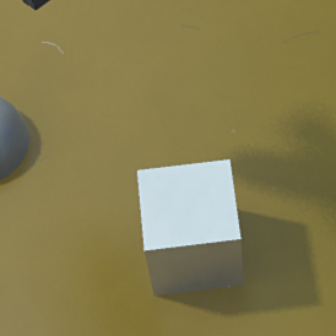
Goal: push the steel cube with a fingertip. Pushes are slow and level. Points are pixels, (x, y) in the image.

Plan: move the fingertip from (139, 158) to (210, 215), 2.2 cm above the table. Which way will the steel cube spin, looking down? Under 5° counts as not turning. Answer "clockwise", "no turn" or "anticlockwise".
clockwise
